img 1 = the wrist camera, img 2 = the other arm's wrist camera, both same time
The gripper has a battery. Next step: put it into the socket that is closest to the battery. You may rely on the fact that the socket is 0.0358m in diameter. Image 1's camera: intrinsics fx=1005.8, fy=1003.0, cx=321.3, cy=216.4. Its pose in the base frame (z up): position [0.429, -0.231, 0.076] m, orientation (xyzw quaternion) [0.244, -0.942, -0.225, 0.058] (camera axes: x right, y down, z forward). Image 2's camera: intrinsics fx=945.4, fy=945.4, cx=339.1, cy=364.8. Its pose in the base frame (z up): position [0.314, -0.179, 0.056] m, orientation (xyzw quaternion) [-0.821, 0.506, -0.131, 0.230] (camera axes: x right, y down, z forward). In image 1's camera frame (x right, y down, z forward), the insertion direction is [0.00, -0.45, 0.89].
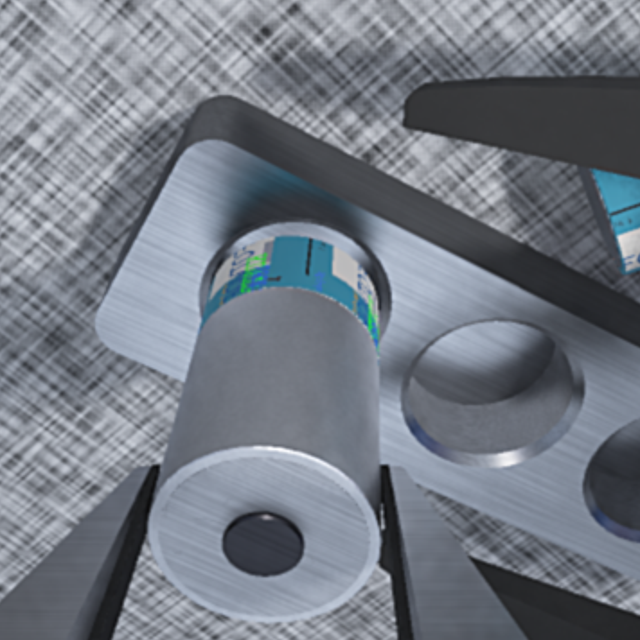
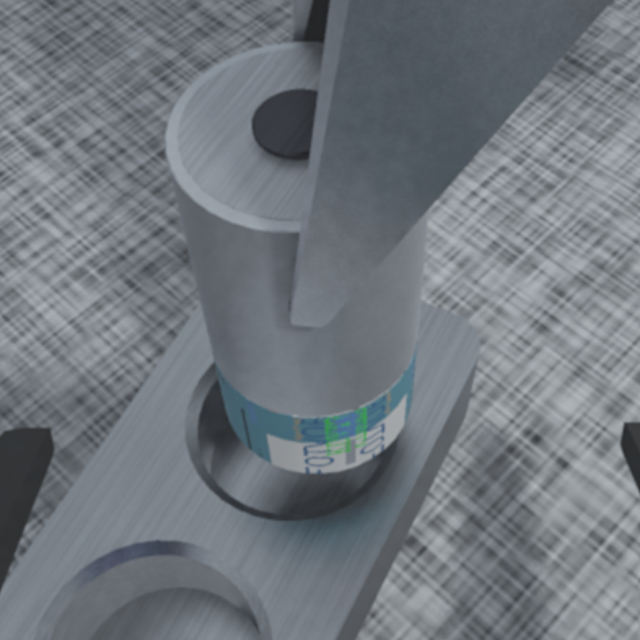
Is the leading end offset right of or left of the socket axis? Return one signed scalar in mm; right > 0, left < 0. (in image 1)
0
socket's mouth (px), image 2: [292, 419]
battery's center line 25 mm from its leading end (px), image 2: [312, 304]
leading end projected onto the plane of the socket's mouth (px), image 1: [294, 282]
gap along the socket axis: 10 mm
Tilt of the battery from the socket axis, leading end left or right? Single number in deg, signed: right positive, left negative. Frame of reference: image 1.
+2
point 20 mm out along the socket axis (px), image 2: [285, 364]
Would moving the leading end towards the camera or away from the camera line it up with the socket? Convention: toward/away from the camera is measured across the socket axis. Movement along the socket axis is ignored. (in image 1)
away
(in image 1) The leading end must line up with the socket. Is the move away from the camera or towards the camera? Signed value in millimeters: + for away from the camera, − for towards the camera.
+5
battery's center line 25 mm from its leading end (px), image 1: [283, 386]
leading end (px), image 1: [292, 309]
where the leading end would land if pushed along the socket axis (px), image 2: [320, 417]
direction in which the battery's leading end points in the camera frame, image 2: [0.02, 0.55, 0.84]
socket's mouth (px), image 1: [295, 303]
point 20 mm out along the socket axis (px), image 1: [292, 360]
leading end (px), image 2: [318, 390]
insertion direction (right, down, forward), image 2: [0.02, 0.51, 0.86]
